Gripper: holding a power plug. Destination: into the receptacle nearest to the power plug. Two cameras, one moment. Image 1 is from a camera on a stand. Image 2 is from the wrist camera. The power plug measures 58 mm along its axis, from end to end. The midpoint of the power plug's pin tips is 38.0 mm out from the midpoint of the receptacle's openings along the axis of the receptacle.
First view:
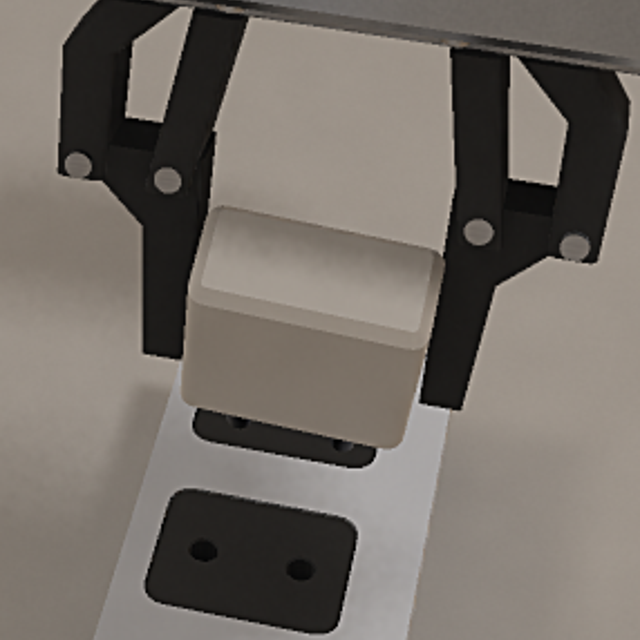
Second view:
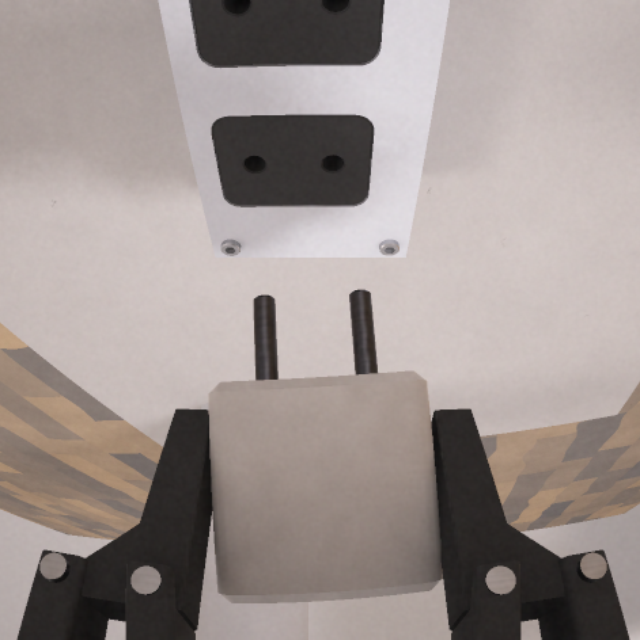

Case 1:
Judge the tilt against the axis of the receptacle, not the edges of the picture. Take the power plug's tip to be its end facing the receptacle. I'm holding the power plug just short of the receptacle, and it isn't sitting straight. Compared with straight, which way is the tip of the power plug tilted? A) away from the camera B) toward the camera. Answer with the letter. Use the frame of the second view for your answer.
B

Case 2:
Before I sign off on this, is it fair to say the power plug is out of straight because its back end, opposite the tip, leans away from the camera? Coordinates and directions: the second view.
Yes

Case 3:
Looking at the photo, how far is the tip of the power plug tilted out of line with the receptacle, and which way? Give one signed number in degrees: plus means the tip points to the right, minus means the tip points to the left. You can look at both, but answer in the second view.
-4°

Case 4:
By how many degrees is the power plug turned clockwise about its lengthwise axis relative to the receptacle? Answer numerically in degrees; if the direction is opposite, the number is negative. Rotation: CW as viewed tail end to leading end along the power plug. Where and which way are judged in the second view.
0

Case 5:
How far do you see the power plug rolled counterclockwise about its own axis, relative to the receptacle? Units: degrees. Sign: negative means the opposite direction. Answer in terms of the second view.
0

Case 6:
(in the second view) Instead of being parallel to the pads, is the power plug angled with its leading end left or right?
left
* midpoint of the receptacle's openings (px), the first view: (252, 559)
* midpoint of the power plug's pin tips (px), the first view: (290, 430)
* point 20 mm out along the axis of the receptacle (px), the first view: (258, 490)
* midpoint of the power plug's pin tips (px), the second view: (312, 294)
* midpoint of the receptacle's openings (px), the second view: (293, 164)
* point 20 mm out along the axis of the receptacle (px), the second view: (290, 225)
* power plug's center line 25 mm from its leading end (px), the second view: (319, 421)
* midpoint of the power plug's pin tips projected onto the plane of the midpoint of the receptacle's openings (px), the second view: (314, 164)
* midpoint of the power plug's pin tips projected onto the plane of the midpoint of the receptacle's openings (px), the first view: (277, 564)

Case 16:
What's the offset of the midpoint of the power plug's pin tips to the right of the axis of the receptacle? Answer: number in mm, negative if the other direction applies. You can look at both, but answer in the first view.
4.9

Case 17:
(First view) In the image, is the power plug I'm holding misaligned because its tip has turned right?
No

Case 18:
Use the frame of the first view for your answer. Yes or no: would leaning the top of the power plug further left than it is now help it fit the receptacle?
yes
